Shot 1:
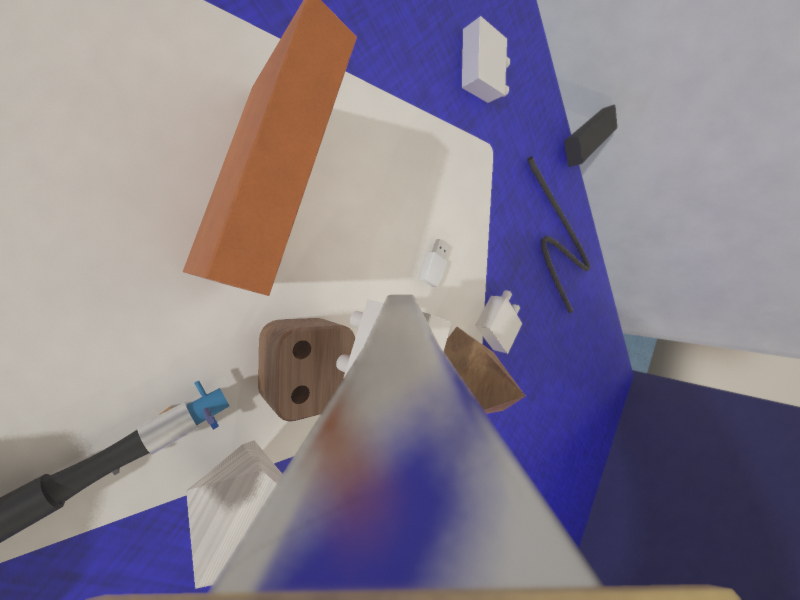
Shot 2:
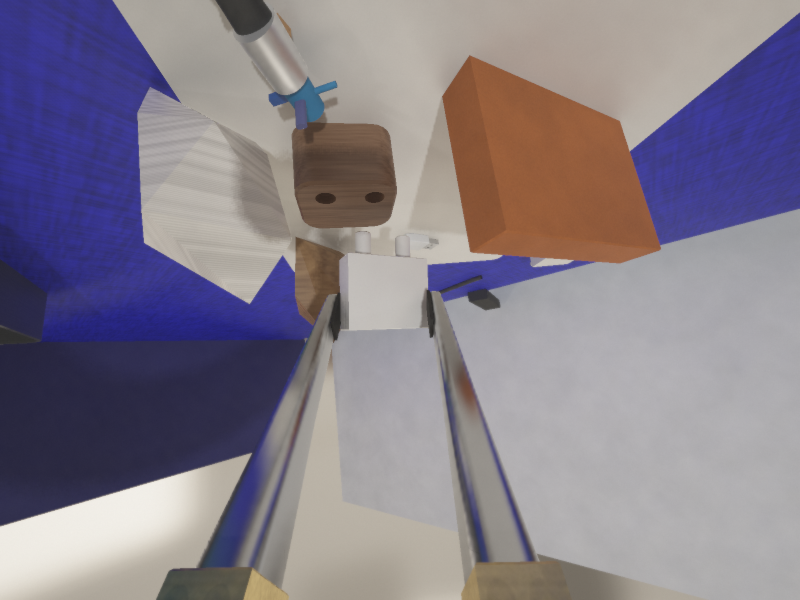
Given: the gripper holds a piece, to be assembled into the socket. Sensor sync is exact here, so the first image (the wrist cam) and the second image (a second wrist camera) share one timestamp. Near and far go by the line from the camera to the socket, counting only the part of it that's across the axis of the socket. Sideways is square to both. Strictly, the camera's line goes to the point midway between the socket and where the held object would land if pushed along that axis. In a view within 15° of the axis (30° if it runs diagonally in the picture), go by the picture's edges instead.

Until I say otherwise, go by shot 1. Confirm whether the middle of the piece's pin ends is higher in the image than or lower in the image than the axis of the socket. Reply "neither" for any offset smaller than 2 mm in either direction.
Higher
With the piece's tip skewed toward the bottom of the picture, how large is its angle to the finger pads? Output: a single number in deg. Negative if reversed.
0
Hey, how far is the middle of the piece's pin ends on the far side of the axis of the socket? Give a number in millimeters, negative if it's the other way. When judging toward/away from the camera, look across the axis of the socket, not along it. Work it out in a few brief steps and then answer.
Shot 1: tip at (348, 340), socket at (301, 372)
Shot 2: tip at (383, 235), socket at (350, 198)
Let g be the gap along the axis, d the offset away from shot 1's camera, and s the offset downward in shot 1
s ≈ -23.2 mm
In shot 1 it looks 8.5 mm out along the axis: 0.47 g + 0.87 d + 0.14 s = 8.5
In shot 2 it looks 18.6 mm out along the axis: 0.85 g + 0.43 d - 0.29 s = 18.6
Solving: g = 9.8 mm, d = 8.2 mm
Answer: +8.2
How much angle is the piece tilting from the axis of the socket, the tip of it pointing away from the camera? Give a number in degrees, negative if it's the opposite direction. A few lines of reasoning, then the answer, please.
Tip at (348, 340)
10 mm back along its center line: (362, 345)
If it were straight, that would be at (359, 344)
The difference has a component of 2.9 px further from the camera
At about 1.79 px/mm, that's 2.9 / 1.79 = 1.6 mm
Its back end leans asin(1.6 / 10) = 9° that way, so its tip points nearer to the camera
Answer: -9
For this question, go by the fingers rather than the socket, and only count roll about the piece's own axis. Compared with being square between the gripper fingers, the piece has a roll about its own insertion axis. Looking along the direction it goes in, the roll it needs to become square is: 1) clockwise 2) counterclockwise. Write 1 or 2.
2
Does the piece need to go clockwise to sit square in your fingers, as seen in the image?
No
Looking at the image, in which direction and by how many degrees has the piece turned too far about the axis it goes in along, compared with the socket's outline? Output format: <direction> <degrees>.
clockwise 16
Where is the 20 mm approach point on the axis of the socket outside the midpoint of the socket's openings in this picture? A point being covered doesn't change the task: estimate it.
(319, 385)
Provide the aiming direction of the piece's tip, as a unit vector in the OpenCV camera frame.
[-0.74, -0.16, 0.66]
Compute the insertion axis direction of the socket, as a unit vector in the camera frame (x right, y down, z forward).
[-0.64, -0.09, 0.77]
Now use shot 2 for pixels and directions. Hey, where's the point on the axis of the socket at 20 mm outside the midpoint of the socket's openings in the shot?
(354, 239)
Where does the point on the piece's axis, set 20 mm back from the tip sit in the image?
(384, 273)
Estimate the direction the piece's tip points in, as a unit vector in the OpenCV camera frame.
[-0.03, -1.00, 0.08]
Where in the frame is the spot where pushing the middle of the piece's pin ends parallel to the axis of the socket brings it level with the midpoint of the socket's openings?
(381, 217)
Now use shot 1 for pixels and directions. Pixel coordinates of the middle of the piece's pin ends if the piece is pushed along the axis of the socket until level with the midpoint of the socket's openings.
(339, 336)
